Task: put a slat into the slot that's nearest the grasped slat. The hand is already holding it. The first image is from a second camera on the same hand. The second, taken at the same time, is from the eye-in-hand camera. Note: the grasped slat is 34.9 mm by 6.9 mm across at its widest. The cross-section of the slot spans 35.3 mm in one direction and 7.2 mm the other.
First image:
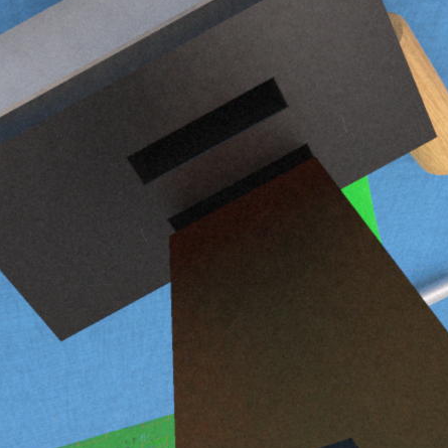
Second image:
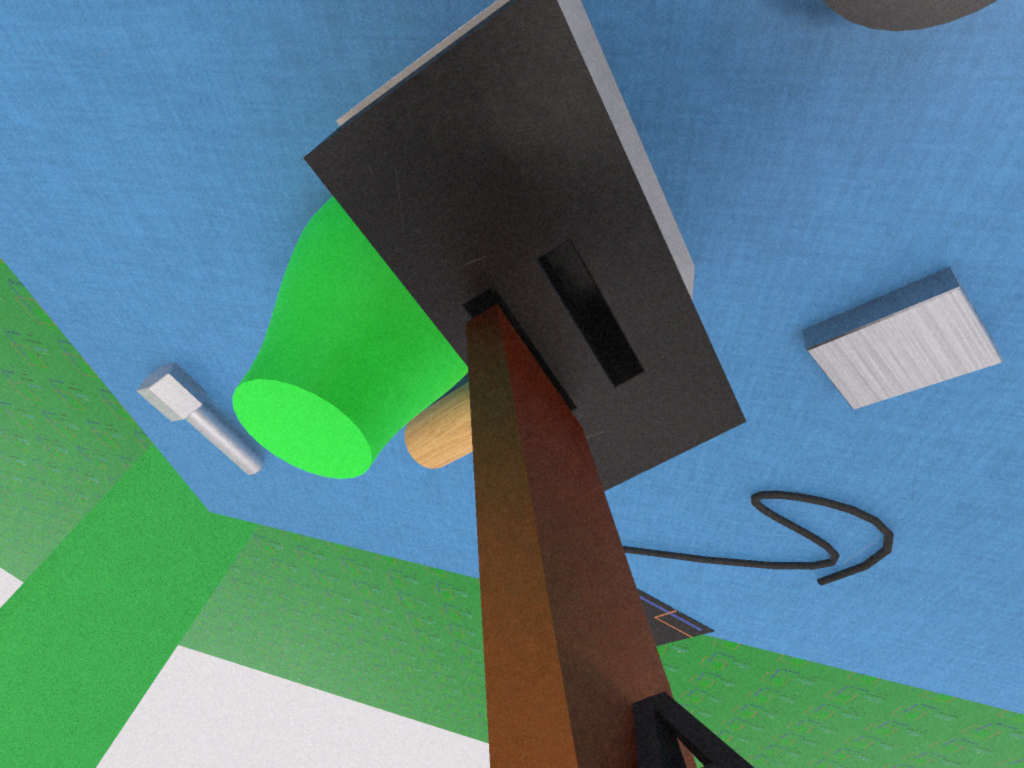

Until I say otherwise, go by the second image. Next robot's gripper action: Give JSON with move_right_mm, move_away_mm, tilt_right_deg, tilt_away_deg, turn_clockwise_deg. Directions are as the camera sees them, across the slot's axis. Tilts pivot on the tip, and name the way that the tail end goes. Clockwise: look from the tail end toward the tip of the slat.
{"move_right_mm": -0.1, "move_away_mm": 0.0, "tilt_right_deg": 0, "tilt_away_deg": 0, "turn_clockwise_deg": 0}
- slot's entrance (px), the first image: [244, 194]
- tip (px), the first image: [249, 208]
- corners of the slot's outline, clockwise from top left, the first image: [167, 220], [307, 144], [320, 169], [183, 244]
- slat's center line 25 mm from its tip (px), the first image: [271, 273]
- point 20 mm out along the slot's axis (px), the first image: [259, 238]
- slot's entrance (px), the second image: [523, 360]
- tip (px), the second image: [528, 378]
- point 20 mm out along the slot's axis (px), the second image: [536, 416]
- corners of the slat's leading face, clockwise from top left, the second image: [465, 322], [496, 303], [582, 427], [554, 442]
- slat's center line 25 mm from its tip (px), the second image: [547, 461]
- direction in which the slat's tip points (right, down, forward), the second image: [-0.10, -0.54, 0.83]
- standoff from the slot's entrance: 7 mm
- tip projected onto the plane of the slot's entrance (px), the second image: [524, 360]
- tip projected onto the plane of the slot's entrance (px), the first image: [244, 194]
